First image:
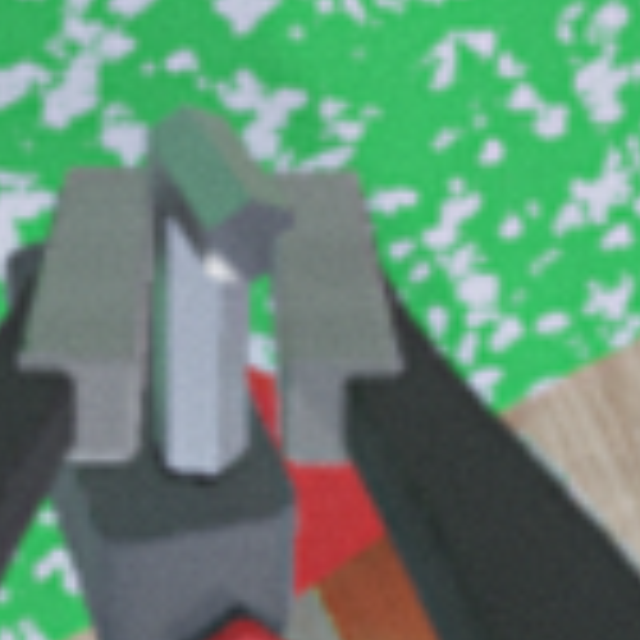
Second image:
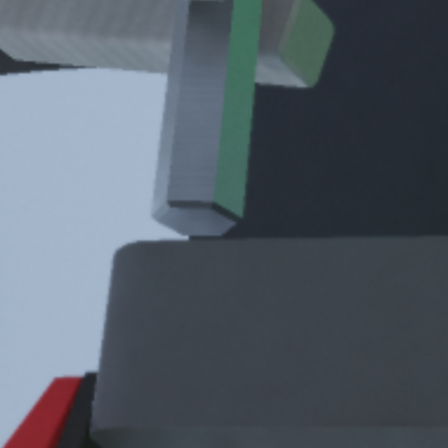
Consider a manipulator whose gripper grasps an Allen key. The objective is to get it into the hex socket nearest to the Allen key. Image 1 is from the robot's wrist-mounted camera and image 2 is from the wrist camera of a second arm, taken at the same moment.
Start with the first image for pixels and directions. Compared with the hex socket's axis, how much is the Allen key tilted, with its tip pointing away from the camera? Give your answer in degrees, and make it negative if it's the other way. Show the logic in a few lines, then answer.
Tip at (199, 447)
30 mm back along its center line: (201, 173)
If it were straight, that would be at (201, 173)
The difference has a component of 0.0 px farther from the camera
At about 6.79 px/mm, that's 0.0 / 6.79 = 0.0 mm
Its back end leans asin(0.0 / 30) = 0° that way
Answer: 0

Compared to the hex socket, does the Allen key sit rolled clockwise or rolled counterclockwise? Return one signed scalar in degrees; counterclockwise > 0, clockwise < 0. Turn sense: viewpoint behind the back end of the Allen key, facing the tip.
+5

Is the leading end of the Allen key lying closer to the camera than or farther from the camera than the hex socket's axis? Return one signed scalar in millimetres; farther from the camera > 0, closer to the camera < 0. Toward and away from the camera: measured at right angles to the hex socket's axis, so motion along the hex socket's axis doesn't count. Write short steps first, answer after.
The first image: tip at (199, 447), hex socket at (196, 452)
The second image: tip at (195, 222), hex socket at (241, 271)
Let g be the gap along the axis, d the offset away from the first image's camera, and s the offset to the right in the first image
s ≈ 0.3 mm
In the first image it looks 0.5 mm out along the axis: 0.74 g + 0.67 d = 0.5
In the second image it looks -4.5 mm across the axis (right is positive): 0.86 d - 0.52 s = -4.5
Solving: g = 5.2 mm, d = -5.1 mm
Answer: -5.1

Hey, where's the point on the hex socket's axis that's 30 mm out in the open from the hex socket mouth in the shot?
(197, 191)

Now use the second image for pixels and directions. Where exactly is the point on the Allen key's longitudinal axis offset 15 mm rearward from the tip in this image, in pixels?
(211, 78)

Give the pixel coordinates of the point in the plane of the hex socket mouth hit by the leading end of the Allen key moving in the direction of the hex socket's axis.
(190, 276)

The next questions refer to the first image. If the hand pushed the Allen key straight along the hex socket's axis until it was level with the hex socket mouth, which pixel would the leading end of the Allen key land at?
(199, 490)
